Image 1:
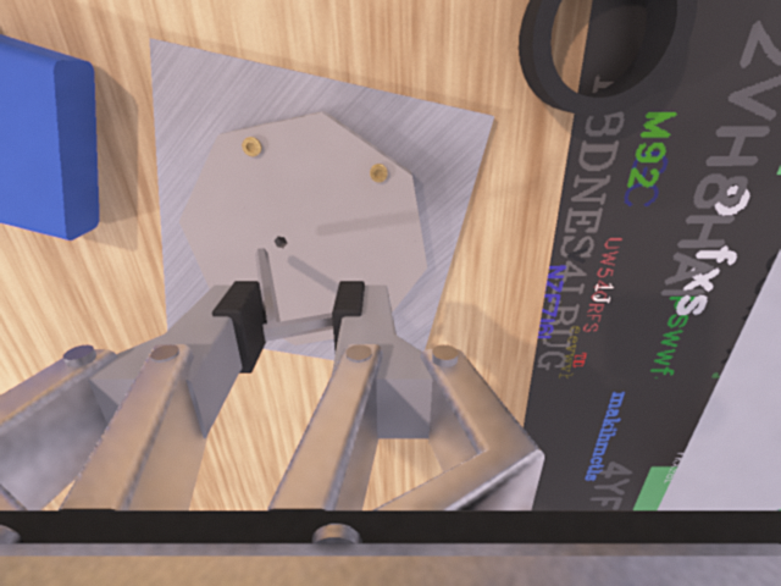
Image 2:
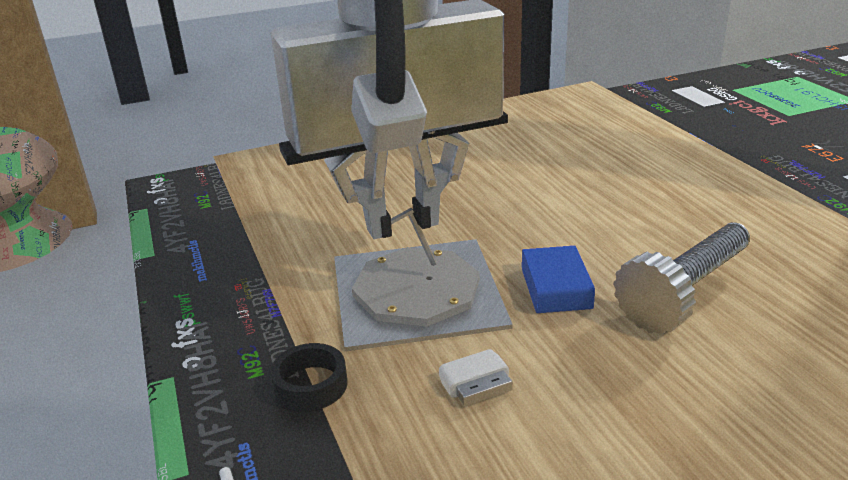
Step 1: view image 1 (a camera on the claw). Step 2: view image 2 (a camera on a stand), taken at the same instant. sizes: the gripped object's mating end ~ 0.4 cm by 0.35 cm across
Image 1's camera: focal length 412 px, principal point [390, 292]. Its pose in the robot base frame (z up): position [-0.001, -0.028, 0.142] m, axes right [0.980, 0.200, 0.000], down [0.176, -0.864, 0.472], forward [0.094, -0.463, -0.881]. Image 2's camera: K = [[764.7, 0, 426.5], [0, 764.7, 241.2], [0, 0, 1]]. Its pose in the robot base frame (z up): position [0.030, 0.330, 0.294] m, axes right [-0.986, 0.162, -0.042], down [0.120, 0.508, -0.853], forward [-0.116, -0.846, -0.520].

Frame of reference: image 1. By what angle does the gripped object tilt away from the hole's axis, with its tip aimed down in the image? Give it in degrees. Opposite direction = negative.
-3
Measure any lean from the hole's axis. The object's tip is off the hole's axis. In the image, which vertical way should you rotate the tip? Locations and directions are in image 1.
Down
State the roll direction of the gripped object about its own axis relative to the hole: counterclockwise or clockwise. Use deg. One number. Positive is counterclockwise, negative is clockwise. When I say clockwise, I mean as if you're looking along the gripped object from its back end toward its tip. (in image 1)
12
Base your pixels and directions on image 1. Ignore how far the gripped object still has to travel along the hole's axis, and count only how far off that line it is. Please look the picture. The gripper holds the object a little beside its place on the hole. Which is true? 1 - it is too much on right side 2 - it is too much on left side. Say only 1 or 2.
2
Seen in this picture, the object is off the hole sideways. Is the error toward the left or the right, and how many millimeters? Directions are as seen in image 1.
Toward the left, 3.7 mm
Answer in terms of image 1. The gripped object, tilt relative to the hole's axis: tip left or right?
left
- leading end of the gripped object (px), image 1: [261, 253]
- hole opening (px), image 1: [280, 242]
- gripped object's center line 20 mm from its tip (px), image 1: [265, 282]
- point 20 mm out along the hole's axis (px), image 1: [265, 266]
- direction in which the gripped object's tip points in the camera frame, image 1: [-0.32, -0.49, 0.81]
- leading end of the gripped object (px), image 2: [434, 264]
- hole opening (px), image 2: [429, 278]
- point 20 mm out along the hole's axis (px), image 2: [428, 252]
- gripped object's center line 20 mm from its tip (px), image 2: [423, 240]
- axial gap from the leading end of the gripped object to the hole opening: 10.2 mm
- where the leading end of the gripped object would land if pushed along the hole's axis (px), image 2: [434, 277]
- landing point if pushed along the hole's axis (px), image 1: [269, 241]
